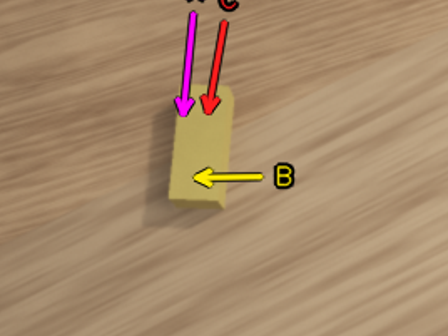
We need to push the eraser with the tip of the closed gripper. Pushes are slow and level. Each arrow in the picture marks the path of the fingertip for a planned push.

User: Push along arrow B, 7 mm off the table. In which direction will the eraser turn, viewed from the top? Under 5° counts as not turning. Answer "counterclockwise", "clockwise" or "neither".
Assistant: clockwise

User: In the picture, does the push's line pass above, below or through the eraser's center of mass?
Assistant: Below it

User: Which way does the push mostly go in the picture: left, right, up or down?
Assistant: left

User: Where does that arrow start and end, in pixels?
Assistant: From [260, 176] to [196, 177]
